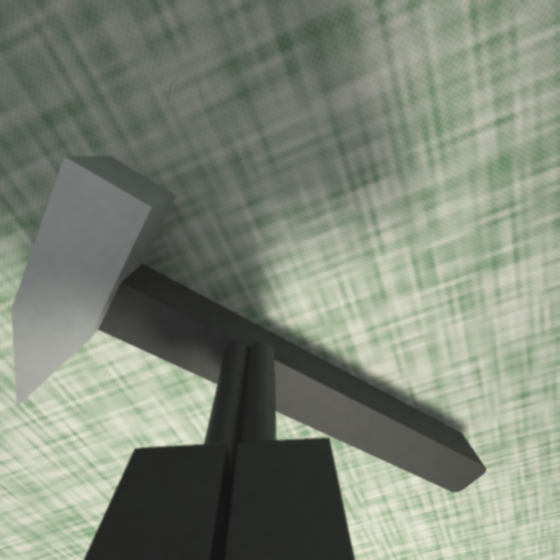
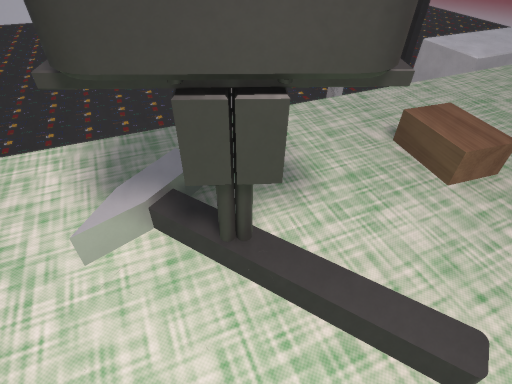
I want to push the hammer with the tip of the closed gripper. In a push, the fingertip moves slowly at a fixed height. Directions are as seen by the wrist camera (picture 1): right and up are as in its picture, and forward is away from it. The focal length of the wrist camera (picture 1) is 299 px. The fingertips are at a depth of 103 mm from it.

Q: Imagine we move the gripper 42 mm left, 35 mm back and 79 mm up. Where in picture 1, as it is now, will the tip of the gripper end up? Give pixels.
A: [50, 63]

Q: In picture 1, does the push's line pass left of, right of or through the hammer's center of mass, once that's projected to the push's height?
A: Right of it

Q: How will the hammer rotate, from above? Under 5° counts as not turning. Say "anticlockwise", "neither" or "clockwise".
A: anticlockwise
